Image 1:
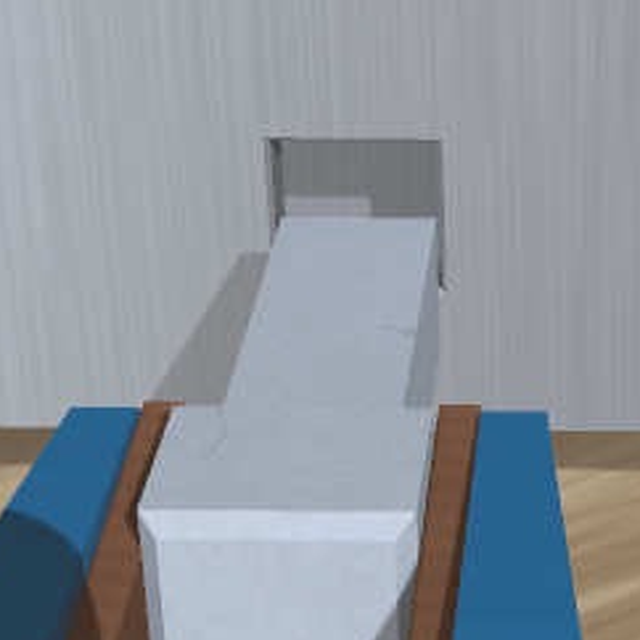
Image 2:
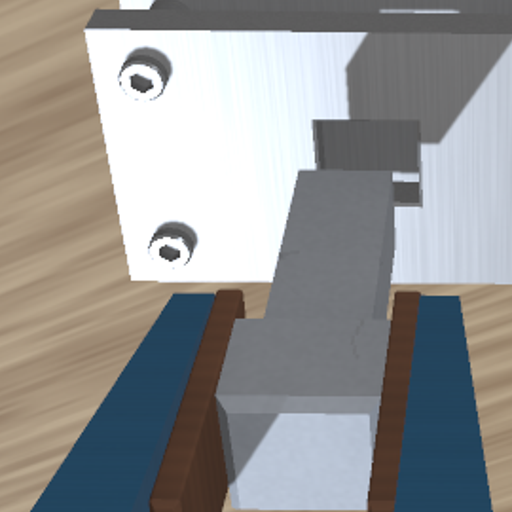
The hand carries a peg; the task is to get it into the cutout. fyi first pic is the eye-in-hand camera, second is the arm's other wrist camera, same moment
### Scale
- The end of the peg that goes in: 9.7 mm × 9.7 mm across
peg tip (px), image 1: (362, 284)
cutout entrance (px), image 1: (356, 217)
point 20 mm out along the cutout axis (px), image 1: (317, 374)
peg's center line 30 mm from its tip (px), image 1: (297, 568)
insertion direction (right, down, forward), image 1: [-0.01, -0.43, 0.91]
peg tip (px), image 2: (348, 207)
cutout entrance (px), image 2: (368, 164)
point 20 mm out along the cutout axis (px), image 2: (349, 280)
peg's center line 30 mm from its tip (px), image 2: (311, 414)
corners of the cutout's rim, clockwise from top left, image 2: (315, 122), (416, 123), (419, 204), (322, 203)
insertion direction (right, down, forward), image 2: [-0.01, -0.55, 0.84]
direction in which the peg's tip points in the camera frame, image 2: [-0.01, -0.55, 0.84]
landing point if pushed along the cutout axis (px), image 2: (356, 161)
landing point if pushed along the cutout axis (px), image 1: (376, 222)
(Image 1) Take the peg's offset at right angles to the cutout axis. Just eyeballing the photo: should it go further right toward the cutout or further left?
It should go further left.
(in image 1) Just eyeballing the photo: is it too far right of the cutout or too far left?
It's too far right.
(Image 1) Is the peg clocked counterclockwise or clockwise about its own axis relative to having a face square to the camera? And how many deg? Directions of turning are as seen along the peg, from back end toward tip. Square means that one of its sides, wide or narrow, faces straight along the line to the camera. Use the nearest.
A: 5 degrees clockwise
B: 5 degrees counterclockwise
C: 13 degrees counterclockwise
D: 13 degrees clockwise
C
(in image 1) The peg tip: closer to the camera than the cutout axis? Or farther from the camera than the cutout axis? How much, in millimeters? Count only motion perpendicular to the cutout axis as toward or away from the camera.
0.0 mm
